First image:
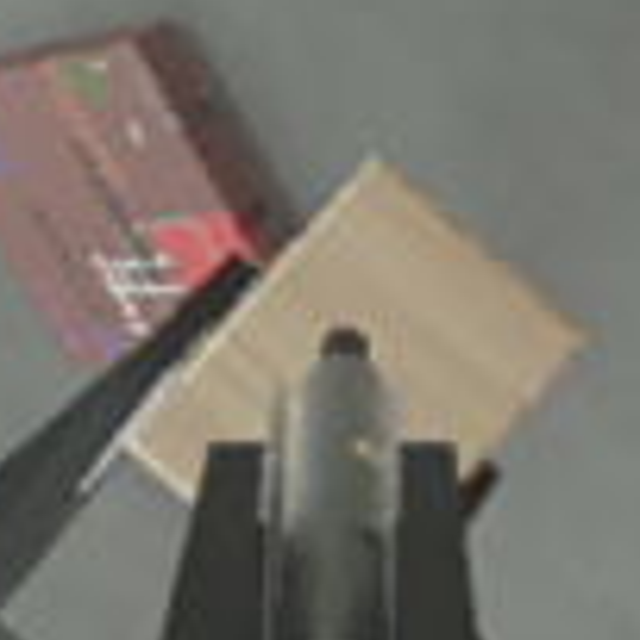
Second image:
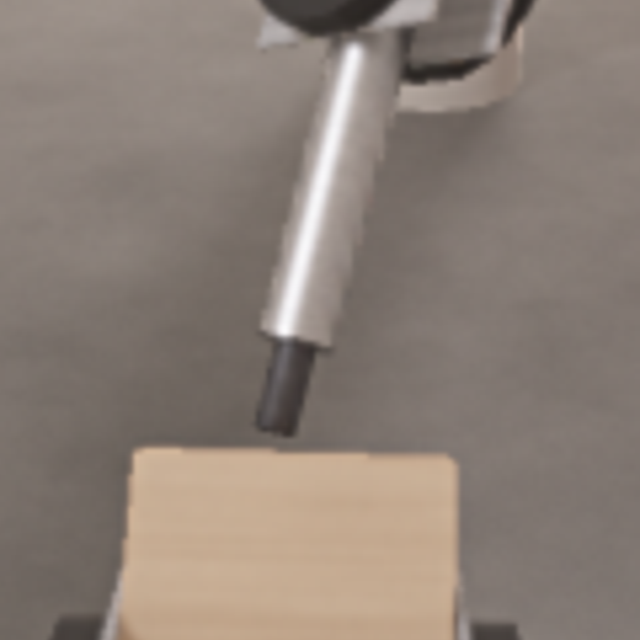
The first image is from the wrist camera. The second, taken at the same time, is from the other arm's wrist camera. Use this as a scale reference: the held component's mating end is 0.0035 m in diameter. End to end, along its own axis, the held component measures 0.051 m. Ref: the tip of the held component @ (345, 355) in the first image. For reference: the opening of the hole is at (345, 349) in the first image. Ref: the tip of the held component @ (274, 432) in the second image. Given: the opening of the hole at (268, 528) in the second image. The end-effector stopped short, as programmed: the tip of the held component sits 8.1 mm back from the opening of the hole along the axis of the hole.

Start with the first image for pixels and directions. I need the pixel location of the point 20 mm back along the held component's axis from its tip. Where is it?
(340, 464)
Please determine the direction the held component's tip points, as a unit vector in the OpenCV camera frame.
[-0.01, -0.29, 0.96]
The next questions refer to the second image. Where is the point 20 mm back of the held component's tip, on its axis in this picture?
(334, 195)
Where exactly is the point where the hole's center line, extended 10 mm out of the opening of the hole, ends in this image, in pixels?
(274, 410)
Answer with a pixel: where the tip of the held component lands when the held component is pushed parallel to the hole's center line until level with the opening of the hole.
(269, 528)
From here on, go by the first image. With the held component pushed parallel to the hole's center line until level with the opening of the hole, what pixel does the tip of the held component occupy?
(346, 350)
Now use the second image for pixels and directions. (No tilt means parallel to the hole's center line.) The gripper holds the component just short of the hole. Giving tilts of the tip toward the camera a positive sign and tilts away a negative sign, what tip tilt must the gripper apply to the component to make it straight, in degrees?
+15.8°
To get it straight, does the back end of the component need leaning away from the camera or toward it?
Away from the camera
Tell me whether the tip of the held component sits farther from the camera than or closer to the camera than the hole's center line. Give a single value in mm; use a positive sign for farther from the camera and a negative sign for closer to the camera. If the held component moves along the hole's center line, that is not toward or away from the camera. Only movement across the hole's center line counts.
0.0
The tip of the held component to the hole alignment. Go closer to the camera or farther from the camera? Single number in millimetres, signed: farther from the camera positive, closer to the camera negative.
0.0
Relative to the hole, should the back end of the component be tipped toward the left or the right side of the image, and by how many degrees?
Toward the left side, 11.1 degrees
